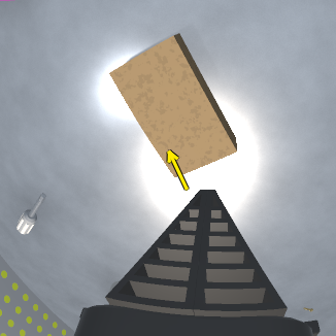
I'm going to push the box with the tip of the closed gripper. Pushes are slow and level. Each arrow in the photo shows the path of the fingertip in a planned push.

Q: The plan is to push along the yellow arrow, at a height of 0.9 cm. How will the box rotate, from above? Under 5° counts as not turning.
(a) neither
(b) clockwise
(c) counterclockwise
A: b
